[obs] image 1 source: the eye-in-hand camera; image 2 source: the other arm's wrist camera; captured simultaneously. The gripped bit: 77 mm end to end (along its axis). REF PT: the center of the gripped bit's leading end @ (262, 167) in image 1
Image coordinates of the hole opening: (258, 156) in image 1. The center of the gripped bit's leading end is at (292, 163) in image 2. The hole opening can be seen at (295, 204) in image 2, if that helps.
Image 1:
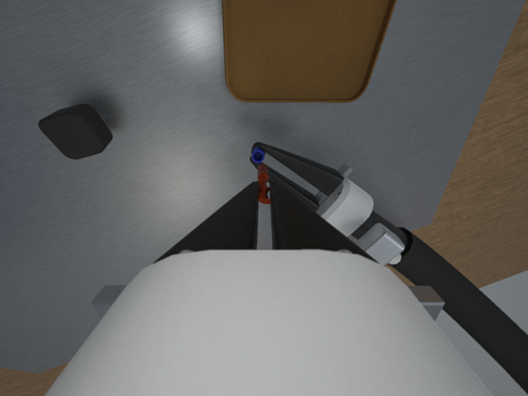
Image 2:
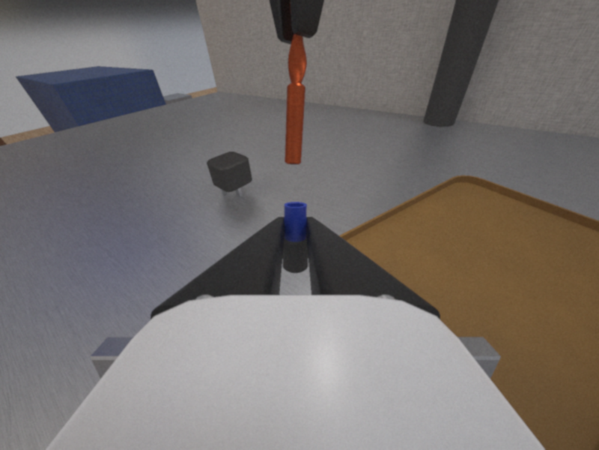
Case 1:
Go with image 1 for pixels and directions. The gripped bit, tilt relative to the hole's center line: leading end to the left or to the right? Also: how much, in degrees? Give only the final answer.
Left, 1°
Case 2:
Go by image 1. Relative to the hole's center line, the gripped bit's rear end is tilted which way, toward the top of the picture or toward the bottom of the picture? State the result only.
Up
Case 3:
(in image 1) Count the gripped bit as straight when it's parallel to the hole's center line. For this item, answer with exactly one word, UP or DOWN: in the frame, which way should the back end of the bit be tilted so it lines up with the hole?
DOWN
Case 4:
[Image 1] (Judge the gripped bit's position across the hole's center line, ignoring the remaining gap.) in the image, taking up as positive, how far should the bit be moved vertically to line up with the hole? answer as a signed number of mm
+5 mm
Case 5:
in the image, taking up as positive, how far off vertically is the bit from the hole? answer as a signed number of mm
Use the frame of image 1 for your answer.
-5 mm
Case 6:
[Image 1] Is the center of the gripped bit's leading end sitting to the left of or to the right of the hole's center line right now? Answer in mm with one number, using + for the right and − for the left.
5
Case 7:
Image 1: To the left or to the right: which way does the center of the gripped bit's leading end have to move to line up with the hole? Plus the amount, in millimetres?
Left, 5 mm
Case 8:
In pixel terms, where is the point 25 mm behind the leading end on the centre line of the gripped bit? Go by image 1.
(263, 175)
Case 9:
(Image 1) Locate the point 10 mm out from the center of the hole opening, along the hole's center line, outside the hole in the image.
(257, 159)
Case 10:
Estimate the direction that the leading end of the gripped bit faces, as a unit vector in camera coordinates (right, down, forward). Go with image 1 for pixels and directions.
[-0.01, -0.40, 0.92]
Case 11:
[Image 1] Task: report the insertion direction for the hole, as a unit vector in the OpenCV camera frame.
[0.01, -0.44, 0.90]
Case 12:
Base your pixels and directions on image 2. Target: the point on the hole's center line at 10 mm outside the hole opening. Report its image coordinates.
(295, 187)
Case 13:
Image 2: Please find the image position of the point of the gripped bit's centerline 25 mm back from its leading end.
(295, 108)
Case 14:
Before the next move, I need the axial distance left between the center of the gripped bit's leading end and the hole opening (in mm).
23 mm
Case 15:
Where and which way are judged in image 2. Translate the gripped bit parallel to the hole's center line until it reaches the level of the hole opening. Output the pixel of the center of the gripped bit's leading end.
(292, 207)
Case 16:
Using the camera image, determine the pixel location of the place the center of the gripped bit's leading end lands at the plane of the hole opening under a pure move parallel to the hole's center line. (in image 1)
(262, 161)
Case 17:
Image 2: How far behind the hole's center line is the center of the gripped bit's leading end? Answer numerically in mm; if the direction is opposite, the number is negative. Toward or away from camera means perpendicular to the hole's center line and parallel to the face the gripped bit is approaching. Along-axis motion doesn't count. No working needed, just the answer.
-6
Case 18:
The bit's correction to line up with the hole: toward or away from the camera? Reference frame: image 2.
Away
